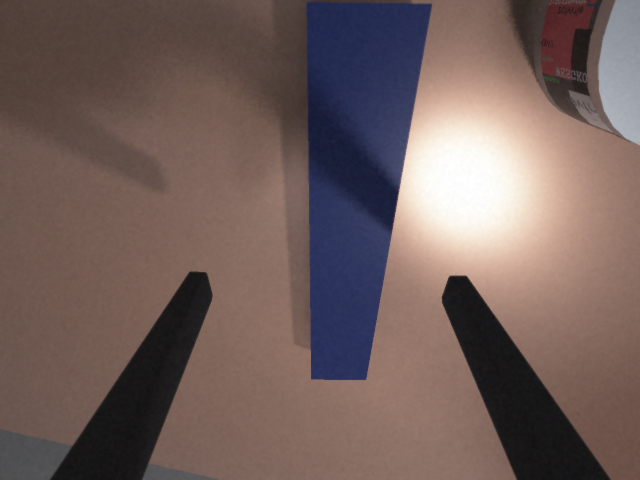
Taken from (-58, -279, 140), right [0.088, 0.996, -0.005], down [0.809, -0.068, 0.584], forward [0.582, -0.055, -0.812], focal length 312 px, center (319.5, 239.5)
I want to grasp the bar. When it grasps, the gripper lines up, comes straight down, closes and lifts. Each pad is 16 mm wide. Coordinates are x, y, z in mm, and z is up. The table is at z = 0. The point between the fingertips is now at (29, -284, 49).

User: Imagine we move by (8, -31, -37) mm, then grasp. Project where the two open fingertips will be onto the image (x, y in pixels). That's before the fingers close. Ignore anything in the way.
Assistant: (176, 248) and (358, 250)

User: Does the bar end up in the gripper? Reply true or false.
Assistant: false

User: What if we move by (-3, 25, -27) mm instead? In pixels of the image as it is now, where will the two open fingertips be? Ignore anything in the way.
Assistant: (277, 234) and (481, 237)

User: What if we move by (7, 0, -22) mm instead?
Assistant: (227, 262) and (428, 265)

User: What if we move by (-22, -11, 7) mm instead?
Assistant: (155, 254) and (428, 258)

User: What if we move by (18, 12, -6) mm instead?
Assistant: (252, 303) and (463, 306)
